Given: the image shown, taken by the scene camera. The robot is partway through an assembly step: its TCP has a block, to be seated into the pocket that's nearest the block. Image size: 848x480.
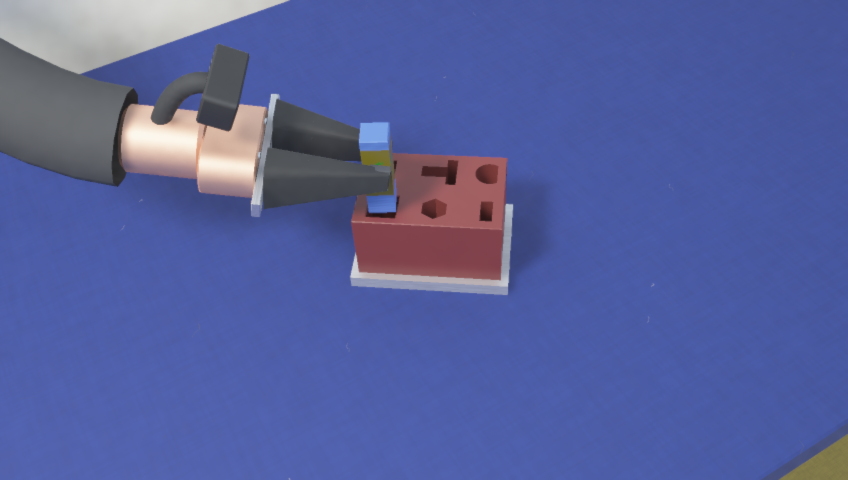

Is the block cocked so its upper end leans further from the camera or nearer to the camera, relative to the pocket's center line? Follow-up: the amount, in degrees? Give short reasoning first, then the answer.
Tip at [383, 203]
50 mm back along its center line: [377, 155]
If it were straight, that would be at [377, 154]
The difference has a component of 1.7 px nearer to the camera
At about 0.95 px/mm, that's 1.7 / 0.95 = 1.8 mm
Its upper end leans asin(1.8 / 50) = 2° that way, so its tip points further from the camera
Final answer: Nearer, 2 degrees
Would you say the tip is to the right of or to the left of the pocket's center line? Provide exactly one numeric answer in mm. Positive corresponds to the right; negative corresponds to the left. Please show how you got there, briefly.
Tip at [383, 203], pocket at [382, 206]
Gap along the axis ≈ 3.5 mm
Pushed straight in, it lands at [383, 206]
Its miss has a component of 0.9 px to the right
Scale that way ≈ 1.32 px/mm
Offset = 0.9 / 1.32 = 0.7 mm
Final answer: 0.7
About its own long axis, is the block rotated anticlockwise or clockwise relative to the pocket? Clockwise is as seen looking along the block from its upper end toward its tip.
Anticlockwise
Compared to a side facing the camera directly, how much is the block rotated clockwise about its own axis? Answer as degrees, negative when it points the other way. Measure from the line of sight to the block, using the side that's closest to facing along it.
8
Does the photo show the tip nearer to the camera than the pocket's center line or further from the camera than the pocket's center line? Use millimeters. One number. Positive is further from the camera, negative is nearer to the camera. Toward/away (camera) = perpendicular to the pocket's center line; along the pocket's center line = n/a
-0.2
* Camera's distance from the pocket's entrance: 67.1 cm
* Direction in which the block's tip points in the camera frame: [0.05, 0.64, 0.77]
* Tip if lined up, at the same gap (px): [382, 203]
